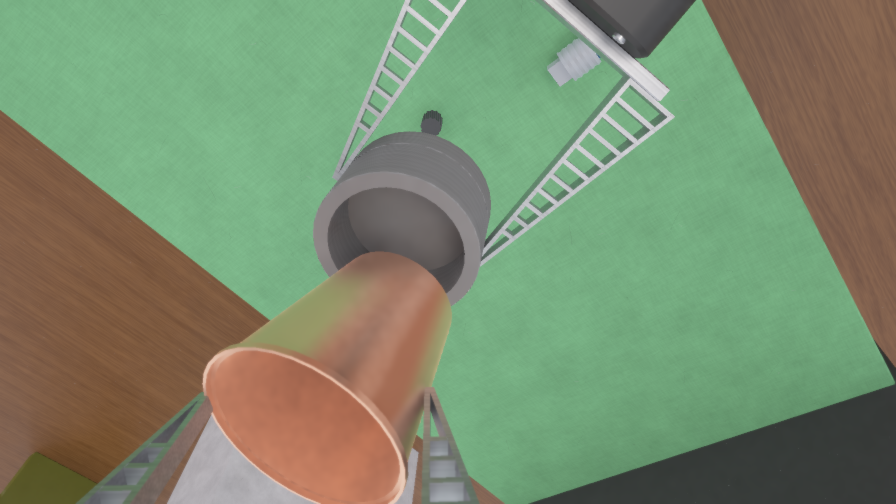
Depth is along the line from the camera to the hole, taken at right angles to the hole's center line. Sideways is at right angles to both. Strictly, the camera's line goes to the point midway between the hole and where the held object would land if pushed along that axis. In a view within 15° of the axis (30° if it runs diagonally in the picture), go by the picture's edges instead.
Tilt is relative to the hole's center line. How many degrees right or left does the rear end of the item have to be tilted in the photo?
10° right.

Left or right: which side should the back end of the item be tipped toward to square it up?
Right

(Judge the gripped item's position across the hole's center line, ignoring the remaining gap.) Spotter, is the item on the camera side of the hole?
No

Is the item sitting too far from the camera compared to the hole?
Yes

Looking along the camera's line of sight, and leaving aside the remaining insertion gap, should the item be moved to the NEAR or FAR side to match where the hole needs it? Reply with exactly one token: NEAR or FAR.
NEAR

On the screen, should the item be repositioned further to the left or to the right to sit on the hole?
It should be repositioned further to the left.

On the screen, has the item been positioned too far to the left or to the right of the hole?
It has been positioned too far to the right.

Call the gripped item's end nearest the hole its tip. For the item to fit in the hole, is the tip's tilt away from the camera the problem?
No

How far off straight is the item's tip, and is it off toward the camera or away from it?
5°, toward the camera

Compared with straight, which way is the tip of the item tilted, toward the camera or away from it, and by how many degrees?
Toward the camera, 5°
